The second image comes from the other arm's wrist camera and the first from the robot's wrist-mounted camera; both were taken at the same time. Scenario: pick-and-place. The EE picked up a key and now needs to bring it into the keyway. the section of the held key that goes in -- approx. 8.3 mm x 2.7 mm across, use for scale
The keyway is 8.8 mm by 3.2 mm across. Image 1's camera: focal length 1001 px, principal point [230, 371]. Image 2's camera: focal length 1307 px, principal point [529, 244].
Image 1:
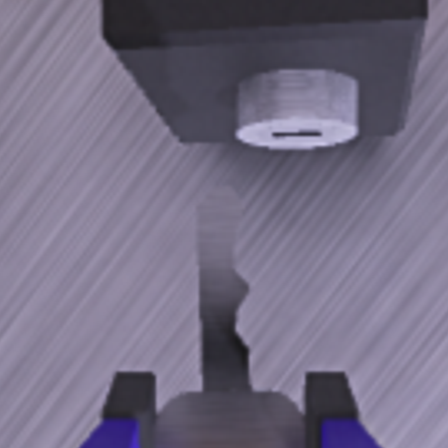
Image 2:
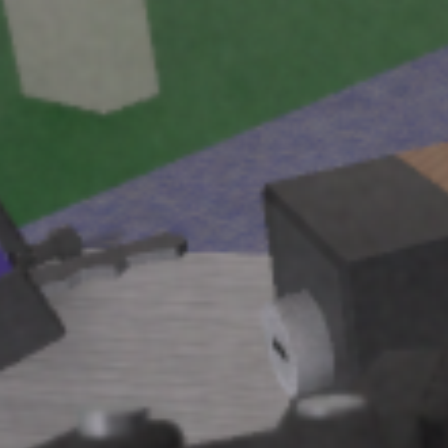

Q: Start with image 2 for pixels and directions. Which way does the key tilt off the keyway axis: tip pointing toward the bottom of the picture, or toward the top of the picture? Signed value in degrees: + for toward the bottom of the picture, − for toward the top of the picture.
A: -2
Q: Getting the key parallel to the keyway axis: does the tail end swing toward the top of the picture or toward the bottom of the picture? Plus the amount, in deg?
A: 2 degrees up
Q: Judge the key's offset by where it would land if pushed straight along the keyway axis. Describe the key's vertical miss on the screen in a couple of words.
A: Too far up
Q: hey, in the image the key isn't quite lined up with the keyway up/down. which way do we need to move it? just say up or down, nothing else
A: down
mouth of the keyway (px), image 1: [296, 133]
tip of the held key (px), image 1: [222, 187]
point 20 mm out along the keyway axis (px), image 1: [298, 244]
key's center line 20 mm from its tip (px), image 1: [226, 315]
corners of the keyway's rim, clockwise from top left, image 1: [271, 132], [320, 130], [321, 135], [273, 137]
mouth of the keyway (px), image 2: [279, 349]
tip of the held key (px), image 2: [185, 242]
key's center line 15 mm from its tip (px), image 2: [114, 262]
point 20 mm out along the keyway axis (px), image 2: [189, 374]
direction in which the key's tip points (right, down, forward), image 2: [0.86, -0.27, 0.42]
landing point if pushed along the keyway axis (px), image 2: [249, 227]
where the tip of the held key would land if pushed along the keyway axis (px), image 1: [221, 97]
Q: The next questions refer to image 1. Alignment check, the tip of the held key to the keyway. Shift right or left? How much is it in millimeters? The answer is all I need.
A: 12.5 mm right
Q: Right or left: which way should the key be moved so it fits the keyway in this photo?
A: right
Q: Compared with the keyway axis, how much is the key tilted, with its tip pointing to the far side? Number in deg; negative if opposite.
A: -2
